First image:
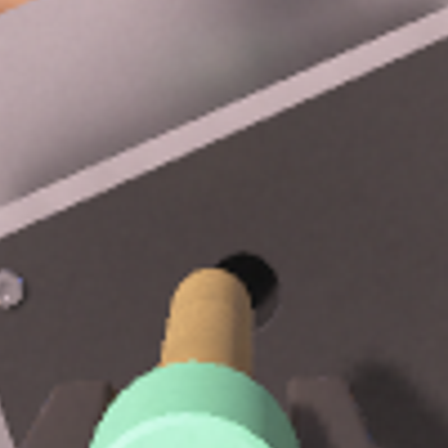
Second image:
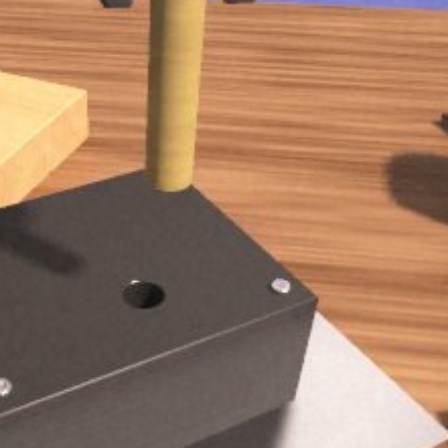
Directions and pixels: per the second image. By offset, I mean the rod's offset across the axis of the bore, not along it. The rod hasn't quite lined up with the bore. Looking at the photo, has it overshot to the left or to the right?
It has overshot to the right.
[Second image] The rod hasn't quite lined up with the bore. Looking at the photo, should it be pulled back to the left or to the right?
It should be pulled back to the left.
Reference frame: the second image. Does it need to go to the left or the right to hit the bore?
left
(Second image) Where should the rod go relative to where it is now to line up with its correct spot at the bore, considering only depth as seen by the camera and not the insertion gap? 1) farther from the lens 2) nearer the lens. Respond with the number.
1
